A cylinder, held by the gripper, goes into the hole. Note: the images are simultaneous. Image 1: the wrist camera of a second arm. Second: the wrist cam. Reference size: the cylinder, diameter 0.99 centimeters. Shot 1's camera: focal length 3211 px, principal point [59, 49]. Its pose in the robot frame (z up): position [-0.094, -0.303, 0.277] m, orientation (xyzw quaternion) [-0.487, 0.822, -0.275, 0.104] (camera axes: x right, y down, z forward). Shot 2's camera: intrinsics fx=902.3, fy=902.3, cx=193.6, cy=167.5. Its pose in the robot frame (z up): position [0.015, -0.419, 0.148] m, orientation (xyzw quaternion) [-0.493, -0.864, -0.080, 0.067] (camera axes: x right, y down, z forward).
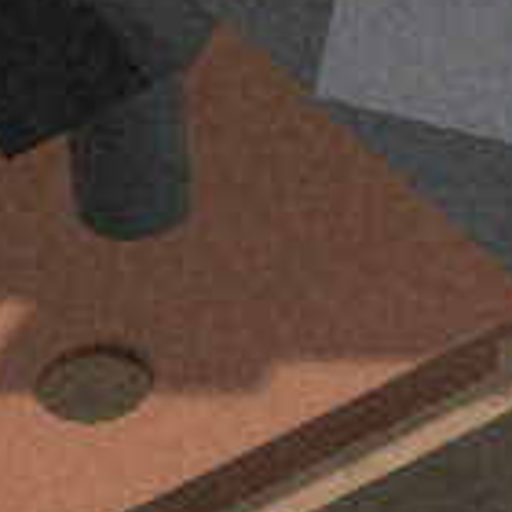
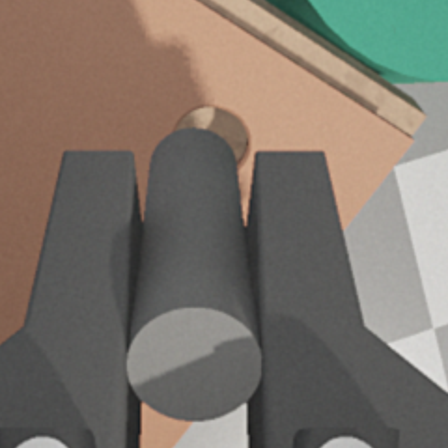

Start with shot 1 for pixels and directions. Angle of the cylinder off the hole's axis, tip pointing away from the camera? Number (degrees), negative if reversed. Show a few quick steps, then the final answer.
If it were straight, the cylinder would be seen about 49° from end-on
It's seen about 49° from end-on
Its rear end leans 49 - 49 = 0°
Final answer: 0

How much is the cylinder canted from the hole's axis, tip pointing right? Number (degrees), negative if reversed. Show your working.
Tip at [133, 201]
10 mm back along its center line: [124, 109]
If it were straight, that would be at [124, 108]
The difference has a component of 0.0 px right
At about 12.24 px/mm, that's 0.0 / 12.24 = 0.0 mm
Its rear end leans asin(0.0 / 10) = 0° that way
Final answer: 0
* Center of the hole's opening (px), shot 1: [93, 378]
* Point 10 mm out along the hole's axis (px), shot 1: [83, 294]
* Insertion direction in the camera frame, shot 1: [0.09, 0.78, 0.61]
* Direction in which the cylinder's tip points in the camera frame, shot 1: [0.09, 0.78, 0.62]
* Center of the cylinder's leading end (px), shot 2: [193, 168]
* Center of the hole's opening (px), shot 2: [210, 143]
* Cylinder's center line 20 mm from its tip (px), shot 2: [193, 250]
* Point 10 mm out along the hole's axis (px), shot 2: [212, 171]
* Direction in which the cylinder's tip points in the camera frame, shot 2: [0.00, -0.37, 0.93]
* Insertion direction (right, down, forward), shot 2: [0.00, -0.38, 0.93]
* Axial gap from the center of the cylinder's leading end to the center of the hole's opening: 20.1 mm
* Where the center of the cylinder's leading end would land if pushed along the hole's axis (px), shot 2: [193, 111]
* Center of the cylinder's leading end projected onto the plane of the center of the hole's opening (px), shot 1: [151, 374]
